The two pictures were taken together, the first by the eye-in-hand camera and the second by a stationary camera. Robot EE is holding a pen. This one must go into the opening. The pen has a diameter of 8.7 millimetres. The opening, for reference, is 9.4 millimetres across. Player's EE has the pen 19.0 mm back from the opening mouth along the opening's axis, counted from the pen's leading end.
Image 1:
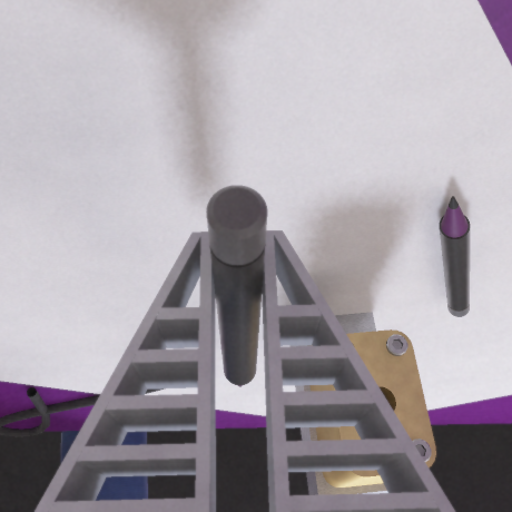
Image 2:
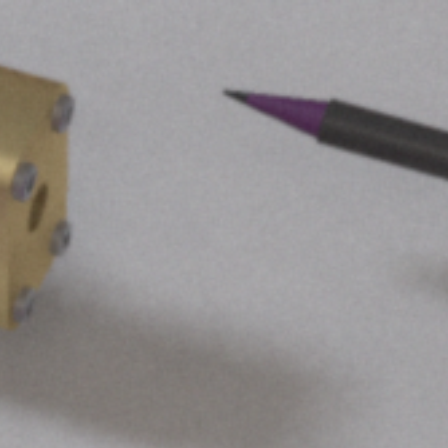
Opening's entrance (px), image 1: [381, 401]
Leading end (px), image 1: [240, 385]
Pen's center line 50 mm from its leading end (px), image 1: [239, 334]
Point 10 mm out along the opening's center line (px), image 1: [387, 395]
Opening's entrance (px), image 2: [37, 207]
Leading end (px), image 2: [223, 91]
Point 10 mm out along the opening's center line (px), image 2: [90, 223]
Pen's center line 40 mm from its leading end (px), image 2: [431, 151]
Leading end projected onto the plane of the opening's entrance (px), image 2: [127, 65]
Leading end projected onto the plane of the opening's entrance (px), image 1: [239, 397]
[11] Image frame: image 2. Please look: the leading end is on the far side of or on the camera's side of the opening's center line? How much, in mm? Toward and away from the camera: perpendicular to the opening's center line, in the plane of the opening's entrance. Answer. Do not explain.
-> Far side, 34 mm
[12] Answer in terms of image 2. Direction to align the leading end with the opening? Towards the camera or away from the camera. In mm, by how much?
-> Towards, 34 mm
